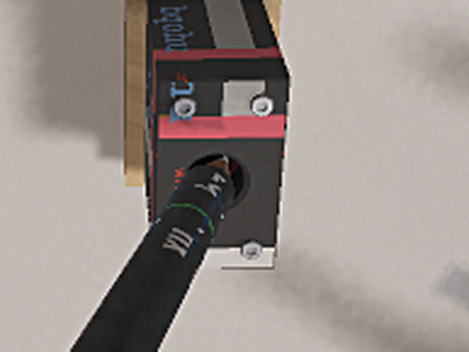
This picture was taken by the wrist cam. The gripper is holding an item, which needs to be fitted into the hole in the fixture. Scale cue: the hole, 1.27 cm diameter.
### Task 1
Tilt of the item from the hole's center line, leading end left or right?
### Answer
Right
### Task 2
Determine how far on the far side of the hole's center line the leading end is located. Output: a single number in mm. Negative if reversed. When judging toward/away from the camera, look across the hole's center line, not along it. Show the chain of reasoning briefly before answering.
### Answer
Leading end at (225, 158), hole at (214, 183)
Gap along the axis ≈ 12.6 mm
Pushed straight in, it lands at (218, 130)
Its miss has a component of 51.3 px towards the camera
Scale that way ≈ 4.19 px/mm
Offset = 51.3 / 4.19 = 12.2 mm
Answer: -12.2
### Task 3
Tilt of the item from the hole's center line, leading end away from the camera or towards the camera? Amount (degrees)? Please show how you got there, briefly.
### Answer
Leading end at (225, 158)
50 mm back along its center line: (175, 244)
If it were straight, that would be at (257, 304)
The difference has a component of 64.4 px towards the camera
At about 5.14 px/mm, that's 64.4 / 5.14 = 12.5 mm
Its tail end leans asin(12.5 / 50) = 14° that way, so its leading end points away from the camera
Answer: 14 degrees away
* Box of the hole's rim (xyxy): [184, 157, 245, 209]
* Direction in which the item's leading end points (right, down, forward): [0.32, -0.34, 0.89]
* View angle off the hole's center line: 30 degrees
